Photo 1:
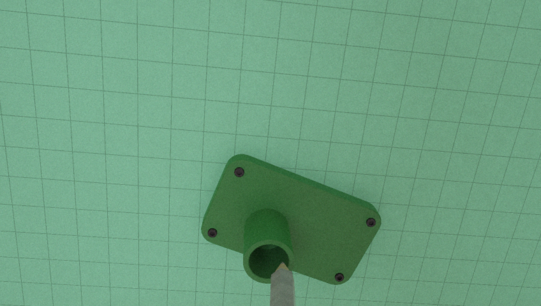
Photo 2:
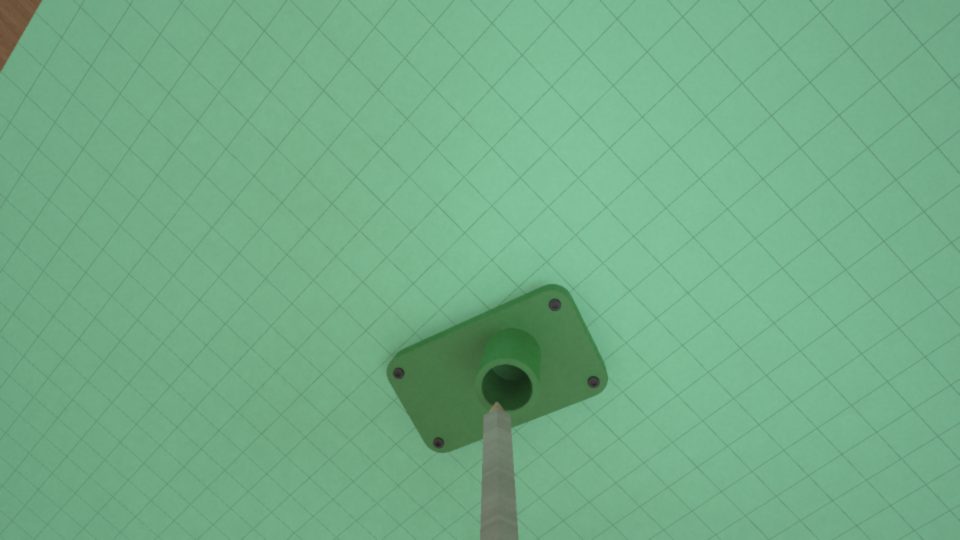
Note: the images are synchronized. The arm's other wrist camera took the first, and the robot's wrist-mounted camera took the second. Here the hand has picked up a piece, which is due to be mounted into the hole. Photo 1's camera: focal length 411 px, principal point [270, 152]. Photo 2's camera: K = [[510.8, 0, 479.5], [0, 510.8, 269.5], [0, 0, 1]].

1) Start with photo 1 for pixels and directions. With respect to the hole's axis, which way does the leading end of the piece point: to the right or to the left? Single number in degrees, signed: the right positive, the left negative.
3.5

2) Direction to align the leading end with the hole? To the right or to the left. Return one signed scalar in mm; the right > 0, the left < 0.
-5.1

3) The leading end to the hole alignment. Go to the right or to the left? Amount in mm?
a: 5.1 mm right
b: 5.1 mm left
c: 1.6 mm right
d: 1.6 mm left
b

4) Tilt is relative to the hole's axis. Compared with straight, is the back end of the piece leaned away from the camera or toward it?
Toward the camera
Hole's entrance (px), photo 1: [268, 262]
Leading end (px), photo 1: [282, 263]
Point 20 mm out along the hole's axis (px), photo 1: [271, 297]
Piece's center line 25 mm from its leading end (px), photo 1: [282, 304]
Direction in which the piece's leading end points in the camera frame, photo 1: [0.02, -0.25, 0.97]
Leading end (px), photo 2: [496, 403]
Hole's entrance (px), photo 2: [506, 388]
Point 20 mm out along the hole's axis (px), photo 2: [500, 424]
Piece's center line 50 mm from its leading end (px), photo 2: [499, 526]
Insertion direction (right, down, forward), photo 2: [0.13, -0.25, 0.96]
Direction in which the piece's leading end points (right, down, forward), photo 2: [0.02, -0.25, 0.97]
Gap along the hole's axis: 1.7 mm
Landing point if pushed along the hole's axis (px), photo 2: [497, 400]
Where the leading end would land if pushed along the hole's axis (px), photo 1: [282, 260]

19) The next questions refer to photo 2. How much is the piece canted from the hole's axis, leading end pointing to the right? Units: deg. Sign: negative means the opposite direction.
-6.3

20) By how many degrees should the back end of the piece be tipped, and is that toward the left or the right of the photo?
6.3°, toward the left.
